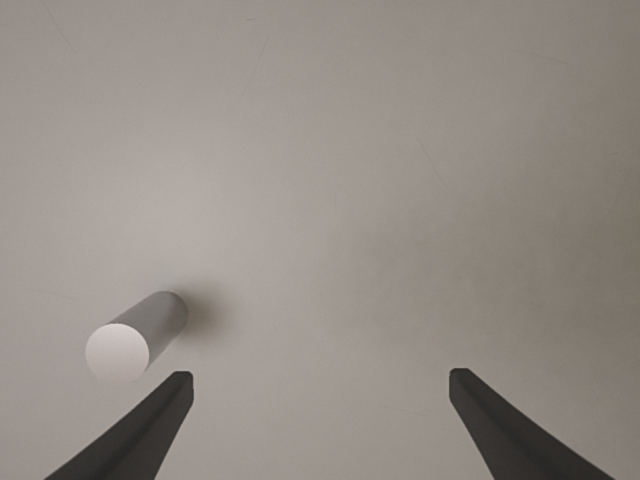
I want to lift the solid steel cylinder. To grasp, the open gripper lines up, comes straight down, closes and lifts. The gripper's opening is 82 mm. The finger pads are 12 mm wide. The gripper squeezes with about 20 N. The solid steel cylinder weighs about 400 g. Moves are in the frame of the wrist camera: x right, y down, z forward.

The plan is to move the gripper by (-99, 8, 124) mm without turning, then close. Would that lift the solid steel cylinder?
Yes

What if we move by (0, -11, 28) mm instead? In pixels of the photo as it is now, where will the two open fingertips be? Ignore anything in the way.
(213, 335) and (428, 332)

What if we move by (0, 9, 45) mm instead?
(222, 375) and (419, 373)

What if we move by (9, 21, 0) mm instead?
(221, 452) and (477, 449)

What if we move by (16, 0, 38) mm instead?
(259, 356) and (463, 354)

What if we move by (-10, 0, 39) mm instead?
(195, 357) and (398, 354)

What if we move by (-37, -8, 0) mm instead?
(76, 363) and (332, 360)

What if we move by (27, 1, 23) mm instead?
(283, 370) and (503, 367)
